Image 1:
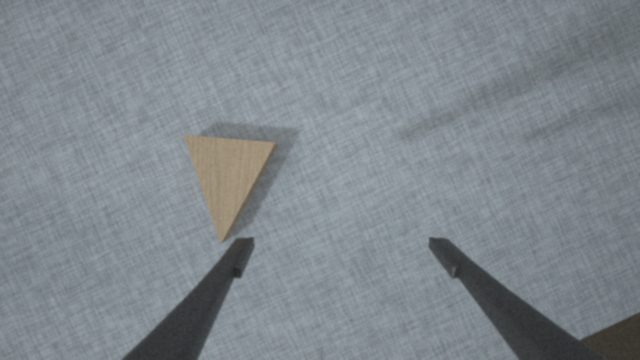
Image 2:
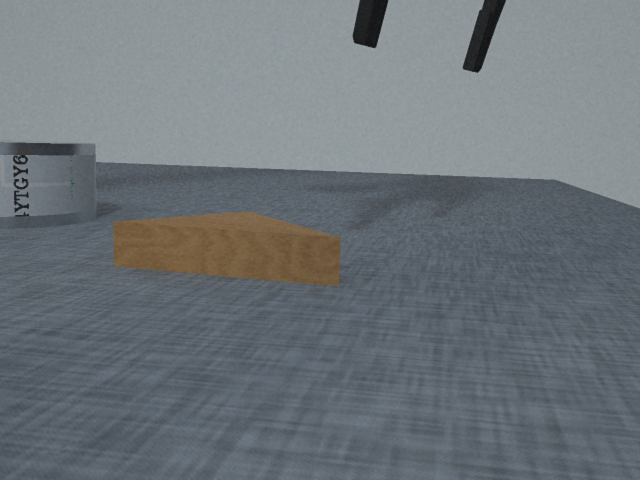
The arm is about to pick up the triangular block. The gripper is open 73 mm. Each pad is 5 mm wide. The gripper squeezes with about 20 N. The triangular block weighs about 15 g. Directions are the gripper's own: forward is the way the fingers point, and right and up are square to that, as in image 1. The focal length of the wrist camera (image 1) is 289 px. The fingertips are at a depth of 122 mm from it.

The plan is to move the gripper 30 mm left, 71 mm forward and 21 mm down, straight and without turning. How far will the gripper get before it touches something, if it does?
About 59 mm

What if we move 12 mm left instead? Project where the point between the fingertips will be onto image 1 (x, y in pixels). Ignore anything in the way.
[312, 241]

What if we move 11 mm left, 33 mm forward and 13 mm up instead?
[315, 188]
